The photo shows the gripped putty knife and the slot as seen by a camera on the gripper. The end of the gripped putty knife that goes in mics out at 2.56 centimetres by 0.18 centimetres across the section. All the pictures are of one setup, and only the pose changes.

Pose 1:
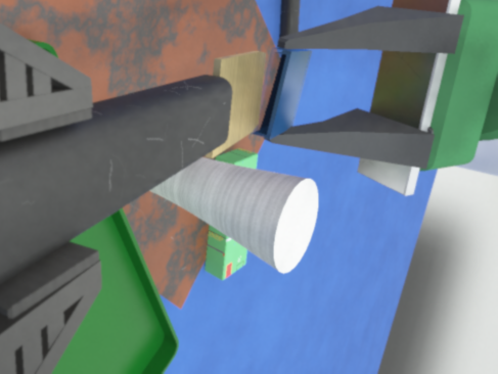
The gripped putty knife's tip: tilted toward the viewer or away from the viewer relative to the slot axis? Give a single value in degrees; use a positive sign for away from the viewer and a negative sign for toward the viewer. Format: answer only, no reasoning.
1.0
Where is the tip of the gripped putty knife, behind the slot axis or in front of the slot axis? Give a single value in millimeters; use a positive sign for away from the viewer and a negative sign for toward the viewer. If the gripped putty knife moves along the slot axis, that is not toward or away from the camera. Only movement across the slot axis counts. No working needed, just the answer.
1.5
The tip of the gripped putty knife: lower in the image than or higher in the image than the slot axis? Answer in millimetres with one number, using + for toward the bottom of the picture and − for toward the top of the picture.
-2.6
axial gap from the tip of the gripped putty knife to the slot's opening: 3.2 mm

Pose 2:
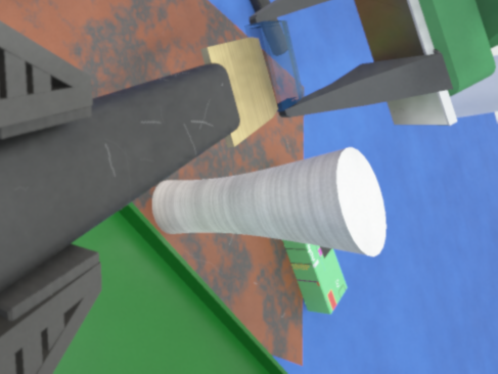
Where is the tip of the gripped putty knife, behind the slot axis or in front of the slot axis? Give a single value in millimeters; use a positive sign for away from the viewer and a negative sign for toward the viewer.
-1.1
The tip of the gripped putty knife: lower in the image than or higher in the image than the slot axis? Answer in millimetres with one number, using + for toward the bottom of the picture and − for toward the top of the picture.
2.3
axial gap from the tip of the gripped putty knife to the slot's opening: 2.4 mm

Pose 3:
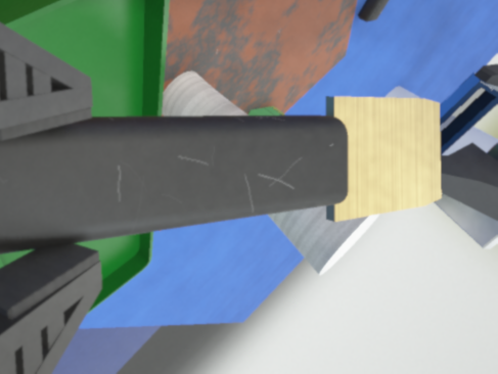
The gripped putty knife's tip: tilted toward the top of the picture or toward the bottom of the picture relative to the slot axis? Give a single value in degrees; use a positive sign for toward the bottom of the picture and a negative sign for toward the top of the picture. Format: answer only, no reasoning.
4.8
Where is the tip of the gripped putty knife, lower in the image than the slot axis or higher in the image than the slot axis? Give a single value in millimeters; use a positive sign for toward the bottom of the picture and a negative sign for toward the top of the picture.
2.9
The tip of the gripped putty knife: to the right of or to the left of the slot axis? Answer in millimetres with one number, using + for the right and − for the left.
-1.5
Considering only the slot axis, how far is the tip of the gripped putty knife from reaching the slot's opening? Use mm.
Can't tell exactly when looking along the axis: probably 0 to 14 mm. A side view would help.

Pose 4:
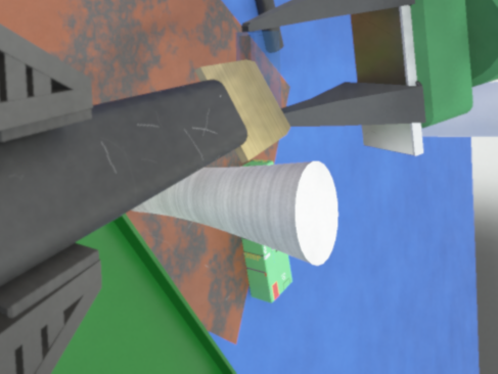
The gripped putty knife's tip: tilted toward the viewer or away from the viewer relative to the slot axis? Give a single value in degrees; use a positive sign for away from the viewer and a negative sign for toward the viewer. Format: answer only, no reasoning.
0.0
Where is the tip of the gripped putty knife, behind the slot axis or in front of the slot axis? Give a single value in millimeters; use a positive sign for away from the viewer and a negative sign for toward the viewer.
-5.7
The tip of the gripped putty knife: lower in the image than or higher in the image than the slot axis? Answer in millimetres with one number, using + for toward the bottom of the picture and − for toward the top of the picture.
7.9
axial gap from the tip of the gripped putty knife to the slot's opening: 0.1 mm

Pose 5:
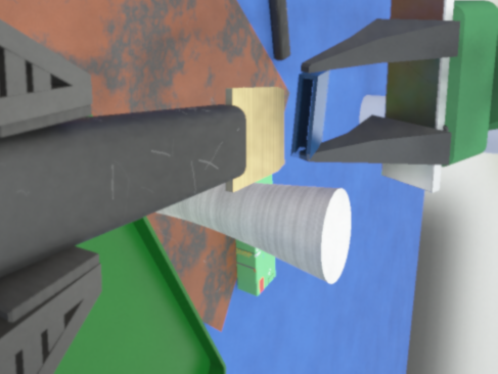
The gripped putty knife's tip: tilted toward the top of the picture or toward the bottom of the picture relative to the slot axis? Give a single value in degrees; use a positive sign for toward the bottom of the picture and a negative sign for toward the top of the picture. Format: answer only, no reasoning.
5.3
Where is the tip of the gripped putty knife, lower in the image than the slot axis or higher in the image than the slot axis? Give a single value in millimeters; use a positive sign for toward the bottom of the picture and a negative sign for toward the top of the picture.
0.0
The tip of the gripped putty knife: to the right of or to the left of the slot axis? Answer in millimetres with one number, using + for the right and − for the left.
-2.7
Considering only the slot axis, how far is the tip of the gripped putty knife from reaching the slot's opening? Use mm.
Can't tell exactly when looking along the axis: probably 5 to 24 mm. A side view would help.
